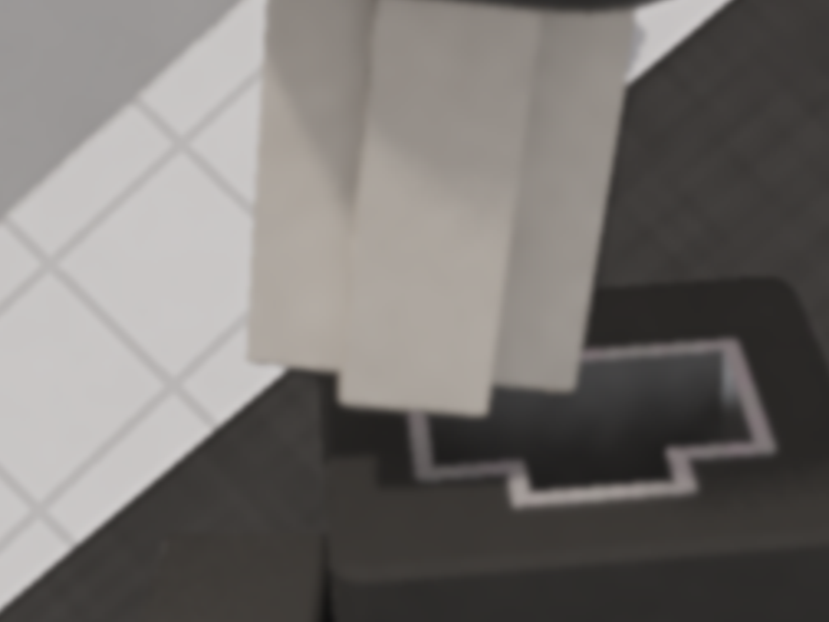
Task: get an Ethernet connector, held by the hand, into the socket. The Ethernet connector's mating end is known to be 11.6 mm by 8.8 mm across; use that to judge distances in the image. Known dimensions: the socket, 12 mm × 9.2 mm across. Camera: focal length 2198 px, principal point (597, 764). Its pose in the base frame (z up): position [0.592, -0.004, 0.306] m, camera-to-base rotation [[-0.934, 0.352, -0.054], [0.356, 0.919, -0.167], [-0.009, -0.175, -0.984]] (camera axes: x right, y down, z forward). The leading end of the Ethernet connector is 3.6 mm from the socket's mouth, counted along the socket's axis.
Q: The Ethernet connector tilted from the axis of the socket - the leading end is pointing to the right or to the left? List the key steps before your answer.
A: Leading end at (408, 334)
10 mm back along its center line: (437, 71)
If it were straight, that would be at (388, 70)
The difference has a component of 48.6 px to the right
At about 29.83 px/mm, that's 48.6 / 29.83 = 1.6 mm
Its rear end leans asin(1.6 / 10) = 9° that way, so its leading end points to the left
Answer: Left

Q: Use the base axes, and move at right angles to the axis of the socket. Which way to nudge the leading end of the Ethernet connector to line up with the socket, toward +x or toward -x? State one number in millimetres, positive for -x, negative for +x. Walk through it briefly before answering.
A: Move to the right ≈ 6.4 mm, along [-0.95, 0.31, -0.04]
Move further from the camera ≈ 0.4 mm, along [-0.22, -0.74, -0.63]
x: 6.4 × -0.95 + 0.4 × -0.22 = -6.2 mm
Answer: 6.2

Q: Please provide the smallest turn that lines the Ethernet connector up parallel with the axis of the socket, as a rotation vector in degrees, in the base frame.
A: [2, 7, 6]

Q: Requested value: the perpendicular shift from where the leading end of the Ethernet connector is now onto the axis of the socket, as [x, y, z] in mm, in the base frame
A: [-6.2, 1.7, -0.5]

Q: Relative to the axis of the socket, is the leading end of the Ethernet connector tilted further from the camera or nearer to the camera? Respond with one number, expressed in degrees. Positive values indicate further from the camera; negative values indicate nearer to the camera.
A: 0

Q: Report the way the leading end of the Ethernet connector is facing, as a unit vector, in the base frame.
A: [0.38, 0.54, -0.75]

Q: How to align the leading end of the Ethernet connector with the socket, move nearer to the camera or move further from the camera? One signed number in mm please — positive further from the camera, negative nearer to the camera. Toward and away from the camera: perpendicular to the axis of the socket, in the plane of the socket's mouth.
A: 0.4

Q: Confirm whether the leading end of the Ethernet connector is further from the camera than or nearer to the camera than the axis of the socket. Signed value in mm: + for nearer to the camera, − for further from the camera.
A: 0.4
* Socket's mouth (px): (583, 407)
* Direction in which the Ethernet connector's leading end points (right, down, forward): [-0.15, 0.76, 0.63]
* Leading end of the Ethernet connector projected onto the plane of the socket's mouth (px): (414, 419)
